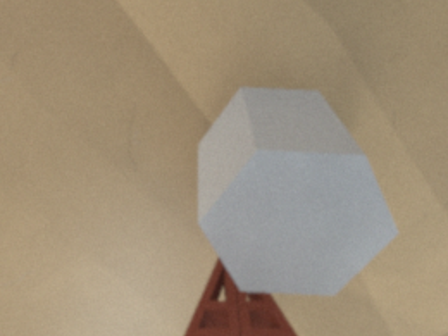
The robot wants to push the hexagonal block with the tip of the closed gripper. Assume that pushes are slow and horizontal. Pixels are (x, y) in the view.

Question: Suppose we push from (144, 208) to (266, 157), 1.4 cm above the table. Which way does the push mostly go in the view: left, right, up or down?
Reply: right

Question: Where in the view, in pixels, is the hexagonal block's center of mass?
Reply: (283, 181)

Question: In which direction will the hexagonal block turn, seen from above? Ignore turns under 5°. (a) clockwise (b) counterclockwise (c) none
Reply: a
